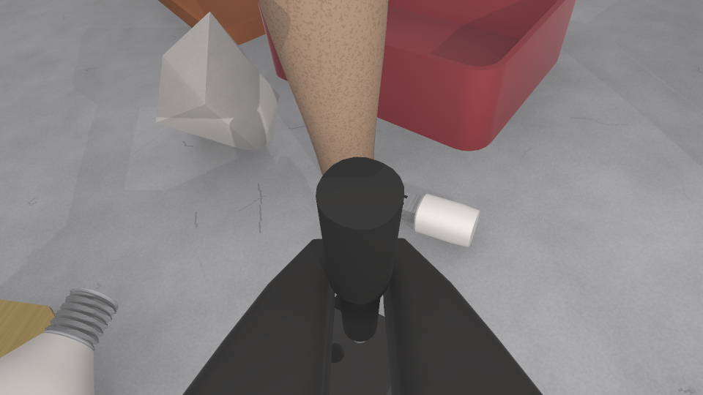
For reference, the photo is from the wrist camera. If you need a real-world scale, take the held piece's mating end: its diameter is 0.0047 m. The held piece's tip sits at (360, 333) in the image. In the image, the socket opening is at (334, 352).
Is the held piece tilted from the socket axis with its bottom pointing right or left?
Left
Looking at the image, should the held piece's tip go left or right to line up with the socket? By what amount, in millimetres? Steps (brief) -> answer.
Bottom at (360, 333), socket at (334, 352)
Gap along the axis ≈ 5.0 mm
Pushed straight in, it lands at (361, 341)
Its miss has a component of 28.5 px right
Scale that way ≈ 3.96 px/mm
Offset = 28.5 / 3.96 = 7.2 mm
Answer: 7.2 mm left
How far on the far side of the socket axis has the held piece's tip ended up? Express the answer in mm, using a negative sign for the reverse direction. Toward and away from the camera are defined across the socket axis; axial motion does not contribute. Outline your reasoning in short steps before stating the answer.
Bottom at (360, 333), socket at (334, 352)
Gap along the axis ≈ 5.0 mm
Pushed straight in, it lands at (361, 341)
Its miss has a component of 3.5 px to the far side
Scale that way ≈ 3.82 px/mm
Offset = 3.5 / 3.82 = 0.9 mm
Answer: 0.9
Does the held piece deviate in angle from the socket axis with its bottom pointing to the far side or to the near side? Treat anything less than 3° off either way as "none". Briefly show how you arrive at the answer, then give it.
Bottom at (360, 333)
50 mm back along its center line: (360, 235)
If it were straight, that would be at (336, 200)
The difference has a component of 37.6 px to the near side
At about 5.07 px/mm, that's 37.6 / 5.07 = 7.4 mm
Its rear end leans asin(7.4 / 50) = 9° that way, so its bottom points to the far side
Answer: Far side
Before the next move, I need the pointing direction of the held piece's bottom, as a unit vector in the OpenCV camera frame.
[0.01, 0.55, 0.83]
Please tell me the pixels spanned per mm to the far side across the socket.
3.9
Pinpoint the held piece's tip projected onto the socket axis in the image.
(332, 344)
